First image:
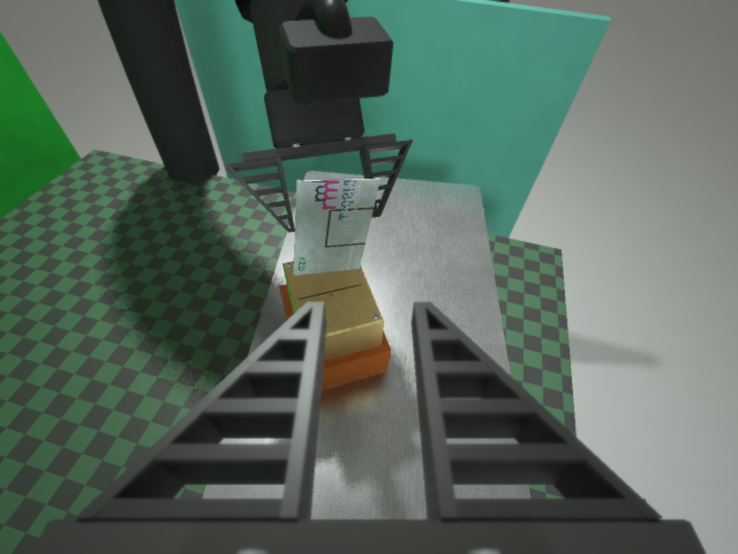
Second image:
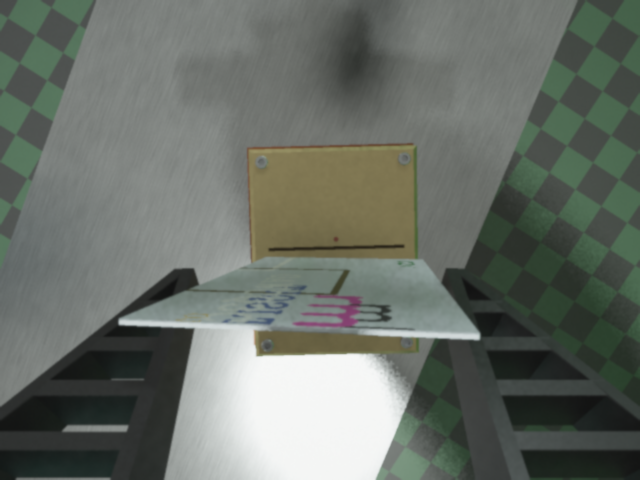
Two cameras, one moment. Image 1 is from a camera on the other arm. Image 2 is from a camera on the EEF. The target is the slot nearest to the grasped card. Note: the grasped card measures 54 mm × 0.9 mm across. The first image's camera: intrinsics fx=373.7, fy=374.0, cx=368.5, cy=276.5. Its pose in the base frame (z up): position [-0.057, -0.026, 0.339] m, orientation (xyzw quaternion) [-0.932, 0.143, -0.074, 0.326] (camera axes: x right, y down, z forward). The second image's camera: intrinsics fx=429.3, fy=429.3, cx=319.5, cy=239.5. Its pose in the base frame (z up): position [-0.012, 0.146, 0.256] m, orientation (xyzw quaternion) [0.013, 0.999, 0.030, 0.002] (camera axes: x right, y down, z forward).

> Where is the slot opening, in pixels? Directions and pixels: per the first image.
[330, 291]
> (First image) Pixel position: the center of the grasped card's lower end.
[327, 271]
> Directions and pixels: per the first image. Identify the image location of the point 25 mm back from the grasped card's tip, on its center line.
[330, 249]
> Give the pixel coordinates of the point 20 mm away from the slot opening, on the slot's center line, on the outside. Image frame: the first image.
[329, 276]
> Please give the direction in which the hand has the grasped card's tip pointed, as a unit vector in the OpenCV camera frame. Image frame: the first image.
[-0.18, 0.66, 0.73]
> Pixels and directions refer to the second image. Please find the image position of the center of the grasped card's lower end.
[342, 259]
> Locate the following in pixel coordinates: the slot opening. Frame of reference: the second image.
[336, 247]
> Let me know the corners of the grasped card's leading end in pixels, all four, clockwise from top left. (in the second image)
[270, 256], [418, 259], [418, 261], [270, 259]
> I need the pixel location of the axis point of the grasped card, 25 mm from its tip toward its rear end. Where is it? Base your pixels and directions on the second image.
[334, 269]
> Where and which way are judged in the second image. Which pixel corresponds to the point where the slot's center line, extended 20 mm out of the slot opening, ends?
[338, 252]
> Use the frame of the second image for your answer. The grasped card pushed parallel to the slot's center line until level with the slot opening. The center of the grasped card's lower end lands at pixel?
[339, 253]
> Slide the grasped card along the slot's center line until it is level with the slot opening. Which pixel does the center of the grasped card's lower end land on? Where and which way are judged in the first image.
[328, 290]
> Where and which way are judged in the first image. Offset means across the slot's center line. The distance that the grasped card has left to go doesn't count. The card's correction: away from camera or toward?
Toward the camera.
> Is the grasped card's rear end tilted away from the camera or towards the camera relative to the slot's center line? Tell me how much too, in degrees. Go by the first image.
2° away
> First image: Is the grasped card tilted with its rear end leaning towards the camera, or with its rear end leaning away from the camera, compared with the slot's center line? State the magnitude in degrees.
2° away
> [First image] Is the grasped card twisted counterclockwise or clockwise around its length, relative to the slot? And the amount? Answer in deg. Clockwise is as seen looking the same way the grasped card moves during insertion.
1° clockwise
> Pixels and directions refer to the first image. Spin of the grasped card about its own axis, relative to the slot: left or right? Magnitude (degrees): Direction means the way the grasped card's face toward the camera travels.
1° left
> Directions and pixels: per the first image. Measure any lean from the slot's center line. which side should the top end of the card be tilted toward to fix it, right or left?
left
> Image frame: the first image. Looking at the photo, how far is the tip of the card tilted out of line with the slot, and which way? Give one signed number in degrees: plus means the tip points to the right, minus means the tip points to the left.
-8°
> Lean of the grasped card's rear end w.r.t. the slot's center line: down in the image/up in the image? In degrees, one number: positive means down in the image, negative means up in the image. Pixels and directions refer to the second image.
1
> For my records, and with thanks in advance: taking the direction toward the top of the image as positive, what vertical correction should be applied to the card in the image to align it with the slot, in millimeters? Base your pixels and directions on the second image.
+2.1 mm
